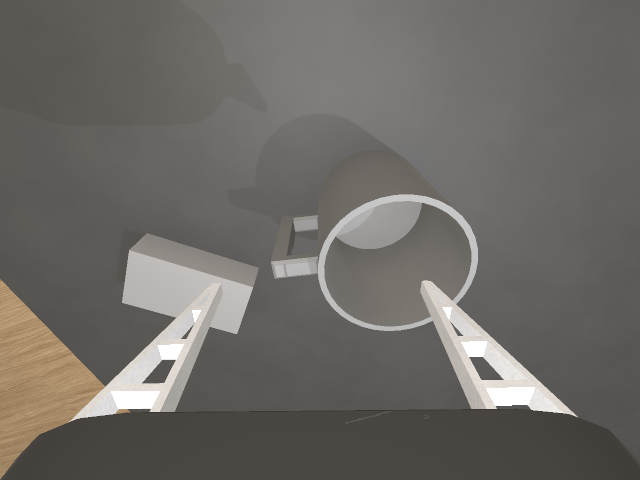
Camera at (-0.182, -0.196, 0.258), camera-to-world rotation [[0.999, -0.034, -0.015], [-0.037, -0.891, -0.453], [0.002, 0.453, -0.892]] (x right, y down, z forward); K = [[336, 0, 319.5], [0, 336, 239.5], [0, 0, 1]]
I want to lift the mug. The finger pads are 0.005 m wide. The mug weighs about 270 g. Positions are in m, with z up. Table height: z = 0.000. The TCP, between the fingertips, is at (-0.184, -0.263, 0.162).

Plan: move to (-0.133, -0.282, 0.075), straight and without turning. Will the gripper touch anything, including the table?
Yes
